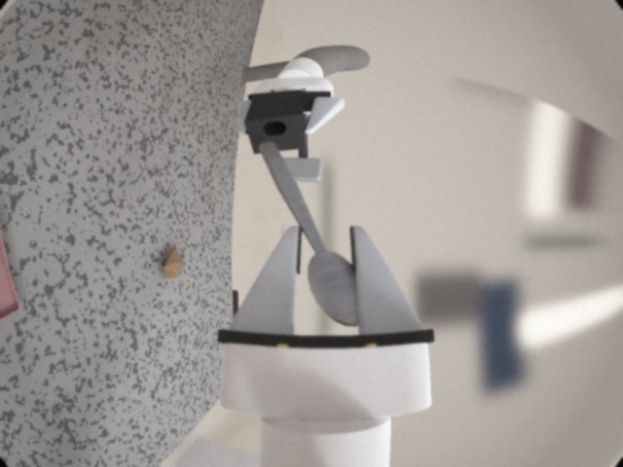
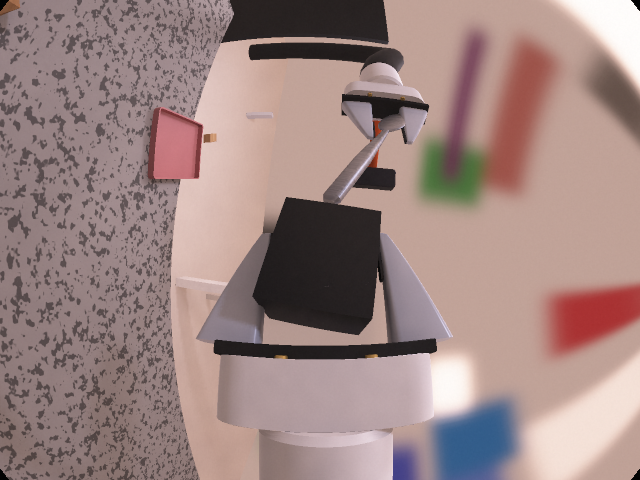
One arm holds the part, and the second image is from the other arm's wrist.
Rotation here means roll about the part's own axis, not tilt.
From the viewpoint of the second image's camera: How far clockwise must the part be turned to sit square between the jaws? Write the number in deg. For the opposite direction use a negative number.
16
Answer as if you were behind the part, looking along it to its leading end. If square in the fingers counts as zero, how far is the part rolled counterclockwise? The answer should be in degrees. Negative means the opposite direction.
-16
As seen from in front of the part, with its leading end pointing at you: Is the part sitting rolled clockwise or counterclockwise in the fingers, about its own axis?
counterclockwise
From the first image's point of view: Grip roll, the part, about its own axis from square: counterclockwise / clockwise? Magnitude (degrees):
clockwise, 16°
